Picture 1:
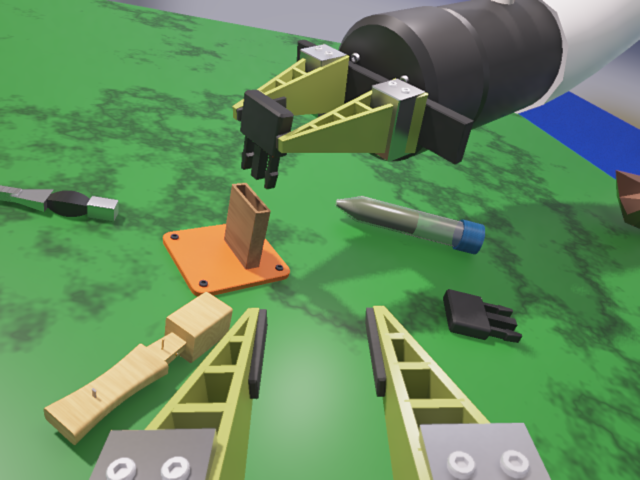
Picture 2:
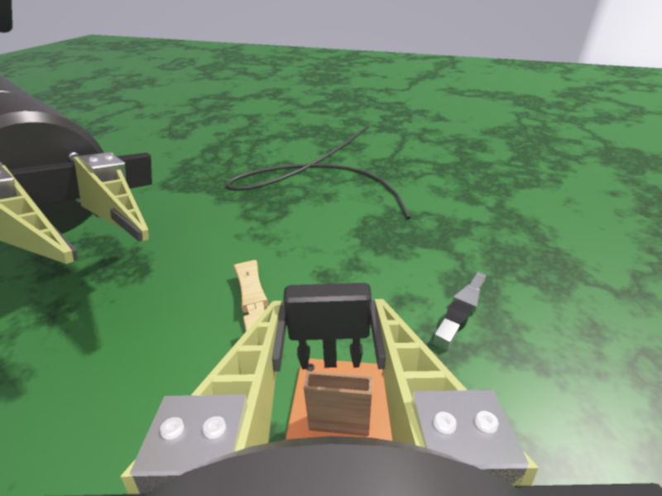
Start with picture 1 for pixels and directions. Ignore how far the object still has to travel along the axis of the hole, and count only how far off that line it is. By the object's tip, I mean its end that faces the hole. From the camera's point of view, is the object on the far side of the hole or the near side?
The near side
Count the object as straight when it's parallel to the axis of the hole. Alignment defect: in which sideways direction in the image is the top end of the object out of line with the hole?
Left
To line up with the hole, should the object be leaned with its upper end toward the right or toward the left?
Its upper end should be leaned toward the right.
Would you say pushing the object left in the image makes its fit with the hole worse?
No
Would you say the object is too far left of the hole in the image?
No
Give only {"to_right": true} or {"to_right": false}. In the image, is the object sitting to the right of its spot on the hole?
{"to_right": true}
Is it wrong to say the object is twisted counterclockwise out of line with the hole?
No
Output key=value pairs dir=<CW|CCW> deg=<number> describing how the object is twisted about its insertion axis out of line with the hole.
dir=CCW deg=7
